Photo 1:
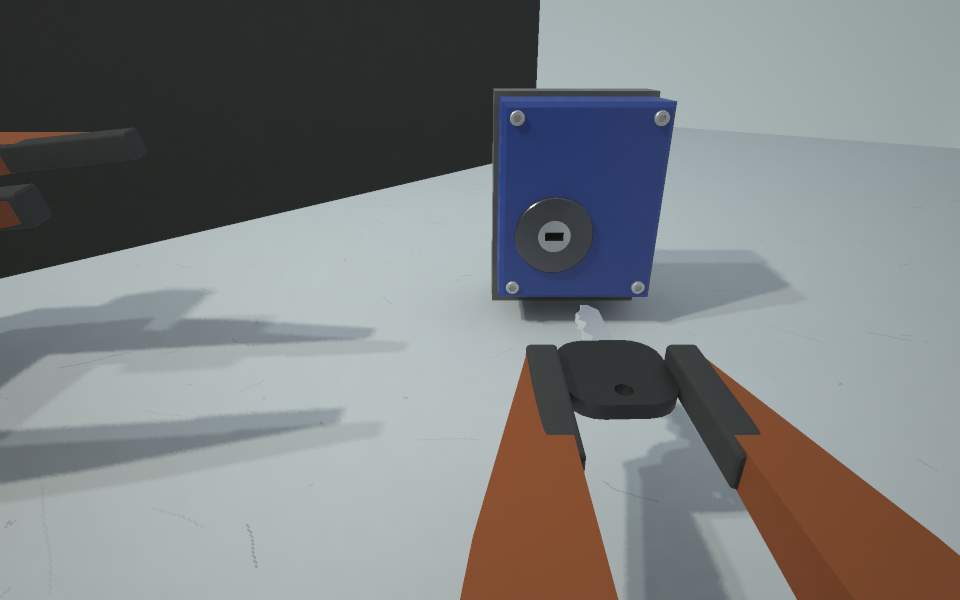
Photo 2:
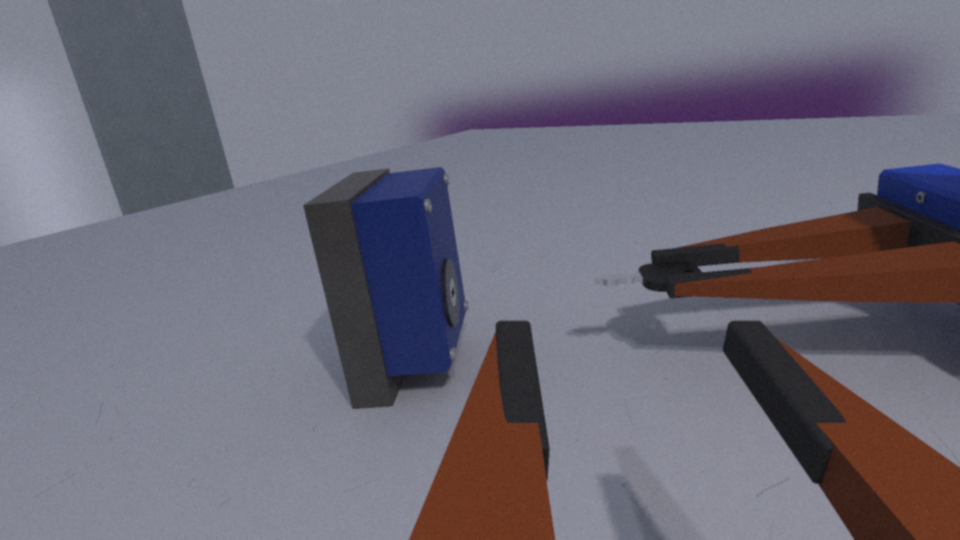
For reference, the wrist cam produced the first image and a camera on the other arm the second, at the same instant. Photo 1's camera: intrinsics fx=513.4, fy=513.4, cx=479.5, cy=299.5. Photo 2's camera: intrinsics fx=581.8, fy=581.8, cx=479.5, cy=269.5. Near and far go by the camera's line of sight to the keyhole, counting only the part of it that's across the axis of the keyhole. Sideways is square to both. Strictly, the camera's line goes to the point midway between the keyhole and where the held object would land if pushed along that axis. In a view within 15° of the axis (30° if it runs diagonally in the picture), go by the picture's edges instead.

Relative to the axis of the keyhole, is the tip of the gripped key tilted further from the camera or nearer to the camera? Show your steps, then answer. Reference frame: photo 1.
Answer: If it were straight, the gripped key would be seen about 28° from end-on
It's seen about 31° from end-on
Its tail end leans 31 - 28 = 3° further from the camera, so its tip points nearer to the camera
Final answer: Nearer
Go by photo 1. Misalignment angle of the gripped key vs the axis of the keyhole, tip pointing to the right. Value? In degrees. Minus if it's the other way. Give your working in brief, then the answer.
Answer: Tip at (583, 309)
30 mm back along its center line: (611, 371)
If it were straight, that would be at (607, 367)
The difference has a component of 2.2 px to the right
At about 4.45 px/mm, that's 2.2 / 4.45 = 0.5 mm
Its tail end leans asin(0.5 / 30) = 1° that way, so its tip points to the left
Final answer: -1
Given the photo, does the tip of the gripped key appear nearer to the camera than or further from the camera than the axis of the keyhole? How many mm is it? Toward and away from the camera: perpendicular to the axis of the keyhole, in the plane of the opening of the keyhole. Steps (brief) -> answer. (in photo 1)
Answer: Photo 1: tip at (583, 309), keyhole at (554, 236)
Photo 2: tip at (595, 281), keyhole at (452, 292)
Let g be the gap along the axis, d the offset away from photo 1's camera, and s the offset to the right in photo 1
s ≈ -0.4 mm
In photo 1 it looks 21.9 mm out along the axis: 0.34 g + 0.94 d = 21.9
In photo 2 it looks 61.5 mm out along the axis: 0.98 g + 0.13 d + 0.12 s = 61.5
Solving: g = 62.7 mm, d = 0.6 mm
Final answer: 0.6 mm further
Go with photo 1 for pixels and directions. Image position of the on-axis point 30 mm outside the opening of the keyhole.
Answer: (566, 264)
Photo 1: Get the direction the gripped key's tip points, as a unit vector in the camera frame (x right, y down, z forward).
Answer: [-0.04, -0.46, 0.89]
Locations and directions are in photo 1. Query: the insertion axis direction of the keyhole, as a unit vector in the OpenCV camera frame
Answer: [0.00, -0.42, 0.91]
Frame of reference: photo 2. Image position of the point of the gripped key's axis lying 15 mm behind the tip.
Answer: (630, 278)
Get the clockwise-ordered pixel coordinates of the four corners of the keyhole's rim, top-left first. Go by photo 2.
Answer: (453, 285), (454, 292), (452, 299), (451, 292)
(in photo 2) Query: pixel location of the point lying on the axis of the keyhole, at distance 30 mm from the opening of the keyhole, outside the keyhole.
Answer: (520, 286)
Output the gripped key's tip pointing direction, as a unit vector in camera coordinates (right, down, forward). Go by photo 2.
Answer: [-0.99, 0.07, 0.08]
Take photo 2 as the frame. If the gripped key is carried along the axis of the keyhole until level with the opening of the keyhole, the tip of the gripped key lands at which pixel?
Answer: (453, 294)
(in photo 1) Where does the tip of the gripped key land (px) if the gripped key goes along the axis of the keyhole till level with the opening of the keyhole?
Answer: (554, 238)
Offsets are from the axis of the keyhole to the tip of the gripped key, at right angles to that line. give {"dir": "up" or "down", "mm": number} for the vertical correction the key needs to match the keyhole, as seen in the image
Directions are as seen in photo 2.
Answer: {"dir": "up", "mm": 0.8}
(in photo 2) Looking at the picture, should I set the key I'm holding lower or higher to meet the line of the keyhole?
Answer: higher
